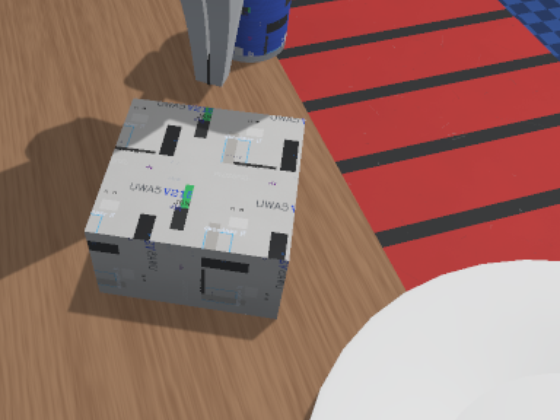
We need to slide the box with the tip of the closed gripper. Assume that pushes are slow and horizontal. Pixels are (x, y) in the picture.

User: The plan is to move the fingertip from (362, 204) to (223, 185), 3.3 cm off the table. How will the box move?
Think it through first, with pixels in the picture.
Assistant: In the picture, it goes mostly left.
The center of mass is at (202, 205). Projected to the push's height, it's at (202, 194).
The push's line passes above the center of mass.
Pushing left, above the center of mass, turns it counterclockwise.
Answer: It slides, and turns counterclockwise by about 5° (seen from above).
